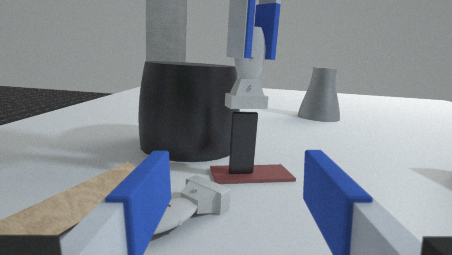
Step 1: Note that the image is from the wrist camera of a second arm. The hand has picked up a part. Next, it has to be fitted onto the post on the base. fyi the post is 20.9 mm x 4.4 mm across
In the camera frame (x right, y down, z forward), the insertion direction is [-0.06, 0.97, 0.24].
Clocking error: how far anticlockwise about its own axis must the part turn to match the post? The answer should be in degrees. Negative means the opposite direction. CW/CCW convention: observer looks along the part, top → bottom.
-6
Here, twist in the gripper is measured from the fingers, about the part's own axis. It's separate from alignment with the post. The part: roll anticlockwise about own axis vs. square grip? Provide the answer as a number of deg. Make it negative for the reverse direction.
-26
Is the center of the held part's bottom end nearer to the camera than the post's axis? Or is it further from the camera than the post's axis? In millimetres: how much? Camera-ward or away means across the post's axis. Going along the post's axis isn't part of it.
Hard to tell from this view: somewhere between 10 mm nearer and 9 mm further. A closer look or another angle would help.
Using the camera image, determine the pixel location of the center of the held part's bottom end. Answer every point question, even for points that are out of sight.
(245, 107)
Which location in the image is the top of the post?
(245, 111)
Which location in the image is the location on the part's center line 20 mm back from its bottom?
(247, 81)
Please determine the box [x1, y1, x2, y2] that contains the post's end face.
[234, 111, 256, 112]
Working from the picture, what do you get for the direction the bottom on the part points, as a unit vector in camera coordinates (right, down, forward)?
[-0.06, 0.97, 0.24]
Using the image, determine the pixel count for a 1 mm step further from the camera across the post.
0.2
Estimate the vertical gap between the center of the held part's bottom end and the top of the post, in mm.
4 mm
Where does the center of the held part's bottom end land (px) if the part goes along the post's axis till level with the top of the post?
(245, 111)
